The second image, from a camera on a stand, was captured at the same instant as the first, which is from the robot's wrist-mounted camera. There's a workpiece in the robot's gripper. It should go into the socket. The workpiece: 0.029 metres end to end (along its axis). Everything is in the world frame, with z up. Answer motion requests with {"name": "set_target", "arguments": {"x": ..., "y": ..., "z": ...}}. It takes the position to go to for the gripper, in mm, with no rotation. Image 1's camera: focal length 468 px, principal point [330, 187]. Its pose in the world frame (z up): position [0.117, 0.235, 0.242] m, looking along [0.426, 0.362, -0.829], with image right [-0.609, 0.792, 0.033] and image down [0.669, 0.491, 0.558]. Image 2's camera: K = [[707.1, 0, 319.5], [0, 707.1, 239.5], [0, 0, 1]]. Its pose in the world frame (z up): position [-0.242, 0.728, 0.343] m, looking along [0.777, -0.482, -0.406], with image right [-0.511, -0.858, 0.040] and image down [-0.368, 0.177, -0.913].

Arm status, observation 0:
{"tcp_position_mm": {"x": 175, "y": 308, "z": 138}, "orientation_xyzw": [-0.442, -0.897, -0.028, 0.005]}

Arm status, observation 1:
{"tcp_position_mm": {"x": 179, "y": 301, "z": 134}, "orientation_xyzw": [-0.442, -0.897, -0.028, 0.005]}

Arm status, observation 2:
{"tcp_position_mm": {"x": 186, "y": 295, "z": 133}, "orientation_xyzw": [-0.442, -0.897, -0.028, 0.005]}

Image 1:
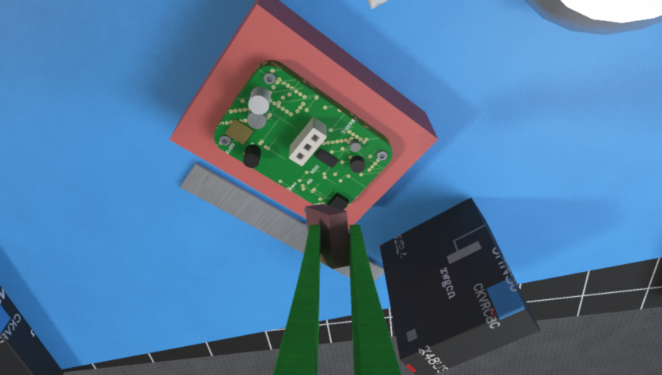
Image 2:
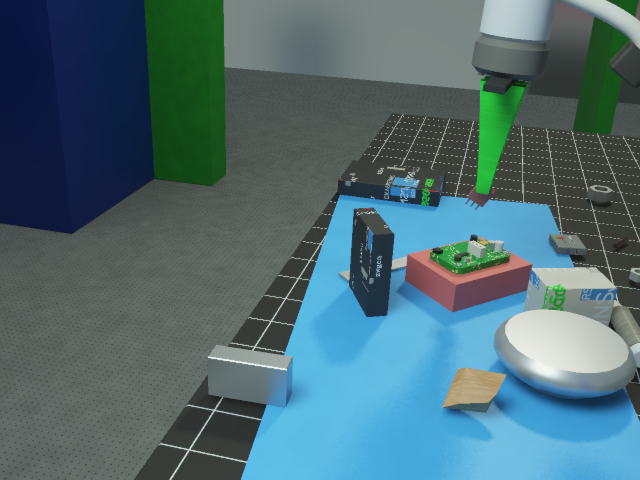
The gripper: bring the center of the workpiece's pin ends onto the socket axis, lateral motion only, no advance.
{"name": "set_target", "arguments": {"x": 178, "y": 288, "z": 133}}

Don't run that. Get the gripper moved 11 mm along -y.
{"name": "set_target", "arguments": {"x": 186, "y": 284, "z": 133}}

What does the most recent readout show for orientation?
[-0.442, -0.897, -0.028, 0.005]
